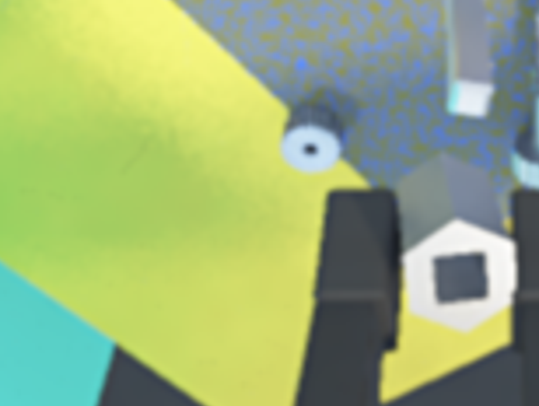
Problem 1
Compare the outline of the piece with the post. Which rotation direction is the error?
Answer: Counterclockwise

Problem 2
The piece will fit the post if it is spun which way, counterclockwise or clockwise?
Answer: clockwise

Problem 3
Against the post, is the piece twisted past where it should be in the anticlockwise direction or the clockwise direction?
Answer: anticlockwise

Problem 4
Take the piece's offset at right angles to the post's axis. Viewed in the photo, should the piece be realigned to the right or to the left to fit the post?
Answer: Right

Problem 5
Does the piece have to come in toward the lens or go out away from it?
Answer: out

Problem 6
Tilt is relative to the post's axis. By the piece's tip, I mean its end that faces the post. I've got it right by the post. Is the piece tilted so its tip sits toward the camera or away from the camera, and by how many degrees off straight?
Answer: Tip away from the camera, 19.3°

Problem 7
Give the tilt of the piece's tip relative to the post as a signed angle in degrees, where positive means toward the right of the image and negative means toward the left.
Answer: -4.6°

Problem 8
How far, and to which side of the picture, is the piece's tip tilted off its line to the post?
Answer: 4.6° to the left
